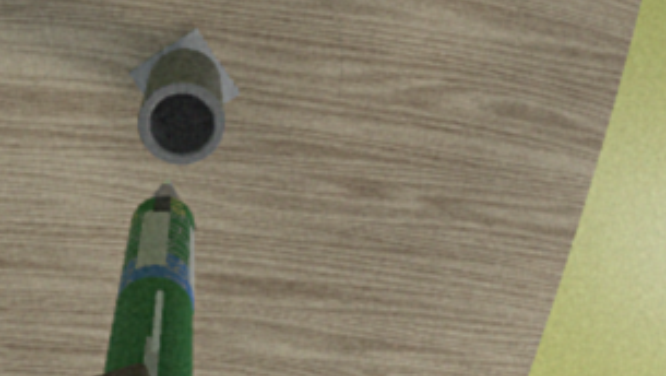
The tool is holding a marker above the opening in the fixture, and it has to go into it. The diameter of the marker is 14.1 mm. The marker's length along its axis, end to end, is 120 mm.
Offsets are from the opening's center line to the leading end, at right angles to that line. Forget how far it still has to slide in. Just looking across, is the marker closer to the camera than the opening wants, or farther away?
closer
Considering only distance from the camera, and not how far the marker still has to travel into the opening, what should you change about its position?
Move it farther from the camera
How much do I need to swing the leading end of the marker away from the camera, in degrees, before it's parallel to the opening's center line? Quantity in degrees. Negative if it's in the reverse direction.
0
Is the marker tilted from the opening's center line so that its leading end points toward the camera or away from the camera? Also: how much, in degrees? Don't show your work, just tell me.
0°
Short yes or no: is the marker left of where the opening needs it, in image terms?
Yes
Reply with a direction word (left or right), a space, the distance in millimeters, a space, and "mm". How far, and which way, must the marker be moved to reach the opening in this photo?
right 2.5 mm
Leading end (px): [167, 181]
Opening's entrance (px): [181, 124]
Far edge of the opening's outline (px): [178, 154]
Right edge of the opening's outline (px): [213, 127]
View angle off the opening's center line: 15°
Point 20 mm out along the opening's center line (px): [180, 142]
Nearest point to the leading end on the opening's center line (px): [176, 188]
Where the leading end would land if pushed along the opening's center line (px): [173, 118]
